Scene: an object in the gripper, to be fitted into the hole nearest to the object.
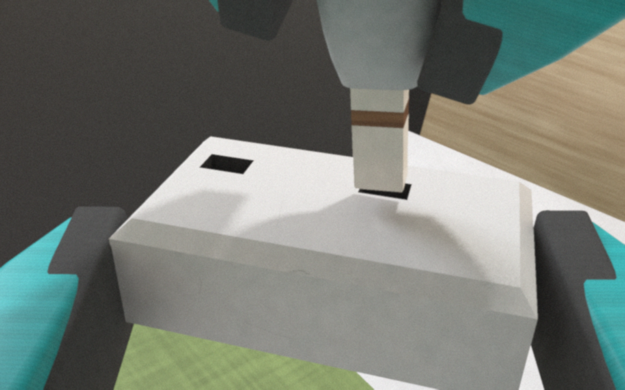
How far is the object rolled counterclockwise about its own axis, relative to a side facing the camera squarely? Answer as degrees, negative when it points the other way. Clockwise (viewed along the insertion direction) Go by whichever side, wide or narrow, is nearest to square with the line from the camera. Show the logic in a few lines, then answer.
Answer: Across its tip, its midline runs from (357, 180) to (405, 184)
Square to the camera, that would run from (357, 182) to (405, 182)
So it's rolled about 10° clockwise
Answer: -10
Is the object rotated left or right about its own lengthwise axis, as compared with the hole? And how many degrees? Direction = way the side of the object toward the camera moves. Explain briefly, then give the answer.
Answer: Across its tip, its midline runs from (357, 180) to (405, 184)
Matched to the hole, that would run from (357, 180) to (405, 184)
So it's rolled about 0°
Answer: 0°
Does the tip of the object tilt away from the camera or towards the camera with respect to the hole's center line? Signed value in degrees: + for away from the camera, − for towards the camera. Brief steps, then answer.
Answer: Tip at (381, 182)
20 mm back along its center line: (379, 41)
If it were straight, that would be at (394, 39)
The difference has a component of 1.9 px towards the camera
At about 2.4 px/mm, that's 1.9 / 2.4 = 0.8 mm
Its tail end leans asin(0.8 / 20) = 2° that way, so its tip points away from the camera
Answer: 2
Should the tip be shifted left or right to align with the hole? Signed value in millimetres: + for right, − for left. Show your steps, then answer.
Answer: Tip at (381, 182), hole at (385, 188)
Gap along the axis ≈ 3.1 mm
Pushed straight in, it lands at (379, 201)
Its miss has a component of 4.5 px left
Scale that way ≈ 7.05 px/mm
Offset = 4.5 / 7.05 = 0.6 mm
Answer: 0.6
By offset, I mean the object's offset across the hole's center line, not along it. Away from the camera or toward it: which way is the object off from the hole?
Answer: toward
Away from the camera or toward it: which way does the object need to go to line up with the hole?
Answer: away
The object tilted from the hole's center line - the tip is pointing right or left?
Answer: Right
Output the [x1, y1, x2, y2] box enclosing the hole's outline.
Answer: [357, 176, 412, 200]
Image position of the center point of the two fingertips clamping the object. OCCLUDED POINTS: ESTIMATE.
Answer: (365, 12)
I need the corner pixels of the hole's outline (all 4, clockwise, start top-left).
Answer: (364, 176), (412, 184), (407, 200), (357, 192)
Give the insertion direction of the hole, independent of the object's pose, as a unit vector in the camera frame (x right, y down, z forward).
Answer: [-0.03, 0.86, 0.50]
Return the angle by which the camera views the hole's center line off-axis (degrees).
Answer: 61°
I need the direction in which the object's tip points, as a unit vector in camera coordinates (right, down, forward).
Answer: [0.07, 0.85, 0.52]
